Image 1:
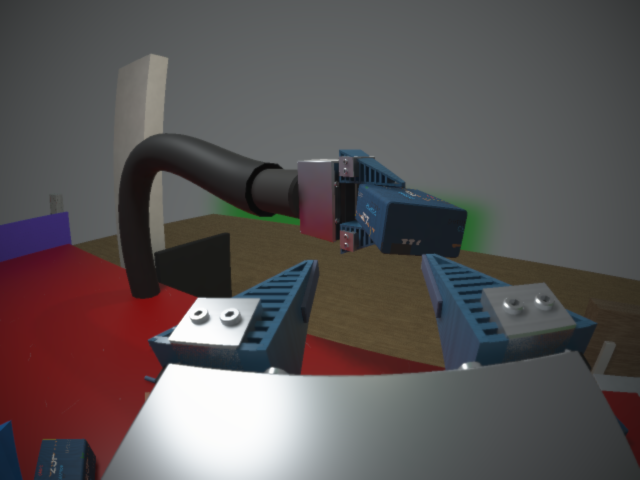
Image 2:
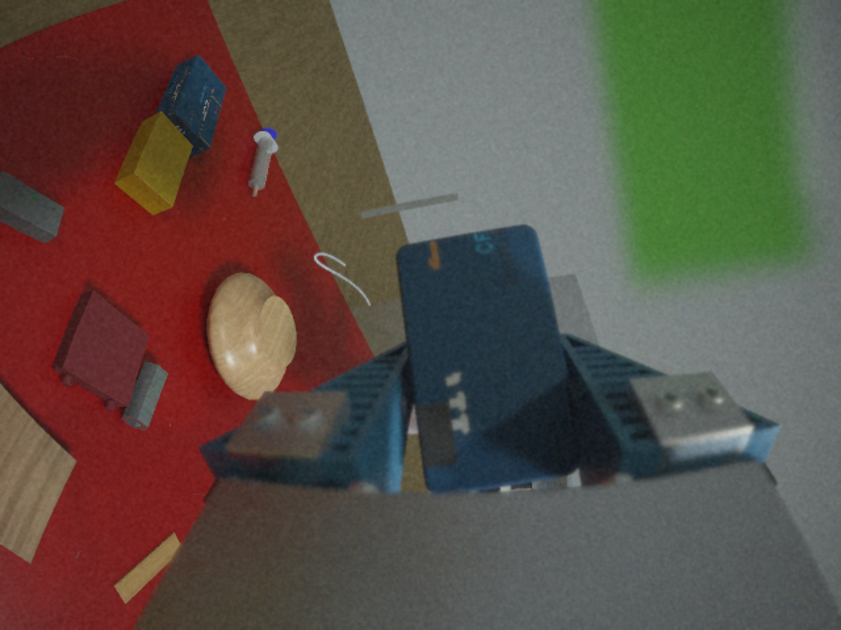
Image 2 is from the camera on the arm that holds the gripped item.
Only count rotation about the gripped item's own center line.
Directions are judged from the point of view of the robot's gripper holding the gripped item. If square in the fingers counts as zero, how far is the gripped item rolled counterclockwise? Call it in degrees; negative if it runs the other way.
+6.6
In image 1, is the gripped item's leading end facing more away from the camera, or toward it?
Toward
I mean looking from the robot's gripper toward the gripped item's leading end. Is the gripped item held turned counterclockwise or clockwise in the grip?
Counterclockwise
